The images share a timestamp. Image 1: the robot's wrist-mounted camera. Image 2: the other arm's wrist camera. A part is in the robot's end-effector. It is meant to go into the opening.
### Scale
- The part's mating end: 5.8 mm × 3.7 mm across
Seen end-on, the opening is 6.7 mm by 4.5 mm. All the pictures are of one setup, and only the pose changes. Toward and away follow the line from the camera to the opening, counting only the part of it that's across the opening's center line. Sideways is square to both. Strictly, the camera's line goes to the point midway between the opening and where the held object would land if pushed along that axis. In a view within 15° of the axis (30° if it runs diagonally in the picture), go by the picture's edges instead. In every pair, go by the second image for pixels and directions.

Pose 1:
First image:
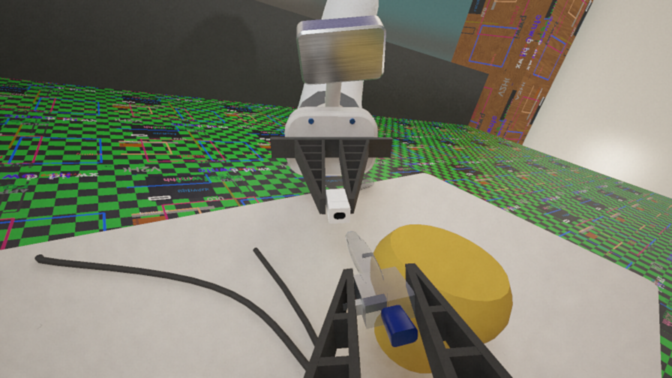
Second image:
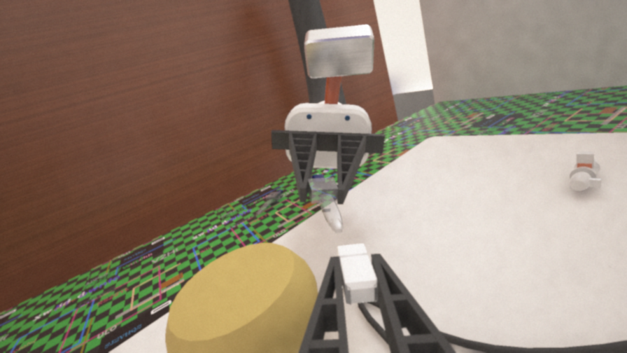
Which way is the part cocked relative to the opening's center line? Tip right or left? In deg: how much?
5 degrees right

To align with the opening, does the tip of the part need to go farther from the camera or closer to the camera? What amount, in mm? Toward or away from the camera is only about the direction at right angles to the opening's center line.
2 mm farther

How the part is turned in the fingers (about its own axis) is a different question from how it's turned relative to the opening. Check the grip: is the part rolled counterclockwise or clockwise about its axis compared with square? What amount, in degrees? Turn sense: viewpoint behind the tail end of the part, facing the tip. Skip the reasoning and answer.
1 degree clockwise

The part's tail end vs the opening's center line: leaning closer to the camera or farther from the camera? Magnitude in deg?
6 degrees closer

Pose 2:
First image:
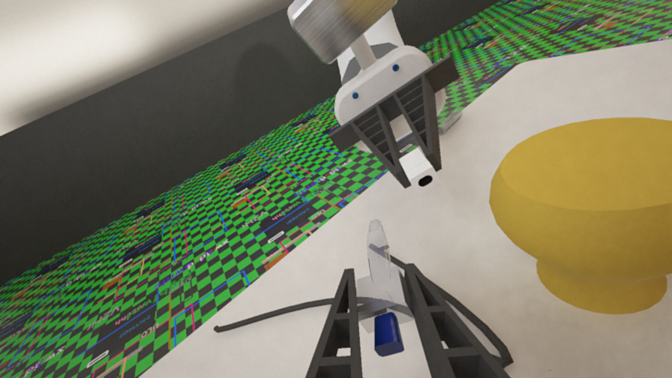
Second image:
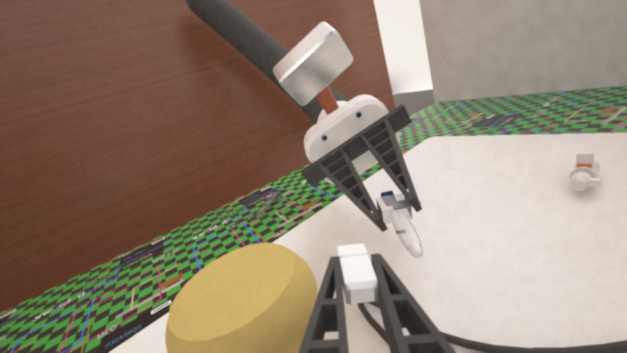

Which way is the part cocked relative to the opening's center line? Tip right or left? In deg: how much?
4 degrees left

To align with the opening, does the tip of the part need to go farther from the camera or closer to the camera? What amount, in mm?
15 mm closer

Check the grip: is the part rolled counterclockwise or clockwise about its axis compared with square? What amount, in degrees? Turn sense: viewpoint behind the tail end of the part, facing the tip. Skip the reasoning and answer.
22 degrees counterclockwise

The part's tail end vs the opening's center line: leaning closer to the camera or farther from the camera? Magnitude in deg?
0 degrees

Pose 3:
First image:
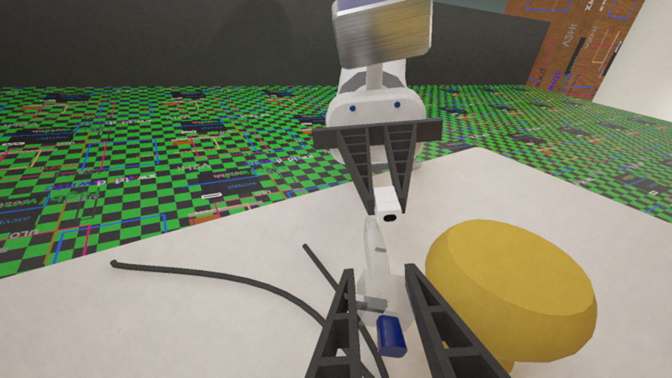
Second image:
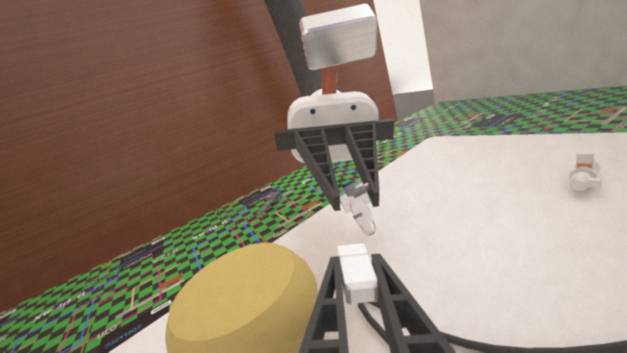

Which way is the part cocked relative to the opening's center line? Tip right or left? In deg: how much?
1 degree right

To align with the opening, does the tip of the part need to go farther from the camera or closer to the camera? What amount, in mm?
3 mm farther

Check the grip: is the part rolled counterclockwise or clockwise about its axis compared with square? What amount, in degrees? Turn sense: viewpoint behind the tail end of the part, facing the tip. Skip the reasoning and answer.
22 degrees clockwise

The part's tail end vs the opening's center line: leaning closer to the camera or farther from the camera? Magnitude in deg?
2 degrees farther

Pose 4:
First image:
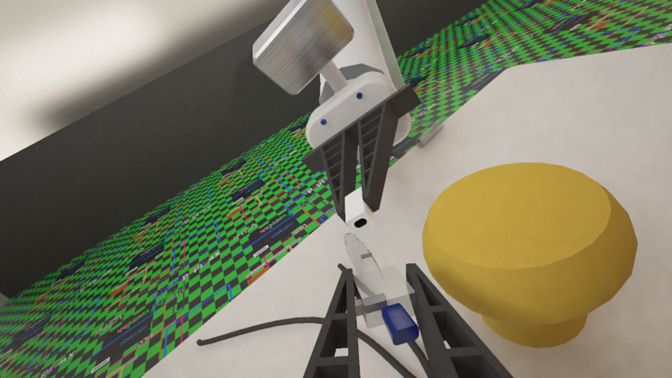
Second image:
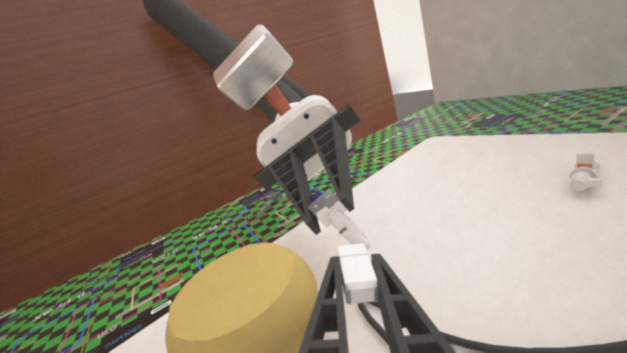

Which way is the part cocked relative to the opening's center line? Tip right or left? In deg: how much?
17 degrees right

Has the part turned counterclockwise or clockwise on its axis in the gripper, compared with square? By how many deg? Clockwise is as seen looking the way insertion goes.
1 degree counterclockwise
